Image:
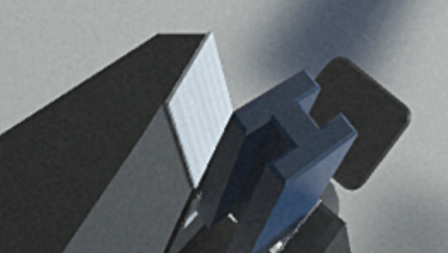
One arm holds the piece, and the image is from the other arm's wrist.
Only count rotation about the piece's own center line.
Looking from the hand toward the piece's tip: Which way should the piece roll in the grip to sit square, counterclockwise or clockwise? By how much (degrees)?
clockwise, 13.2°
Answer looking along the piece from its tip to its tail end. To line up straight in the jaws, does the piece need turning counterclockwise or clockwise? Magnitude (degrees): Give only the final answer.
counterclockwise, 13.2°
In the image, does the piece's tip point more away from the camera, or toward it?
toward
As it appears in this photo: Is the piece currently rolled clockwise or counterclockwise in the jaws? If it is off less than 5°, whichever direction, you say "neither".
clockwise
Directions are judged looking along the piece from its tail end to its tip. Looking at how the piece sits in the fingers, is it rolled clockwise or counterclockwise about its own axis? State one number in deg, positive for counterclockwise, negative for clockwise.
13.2
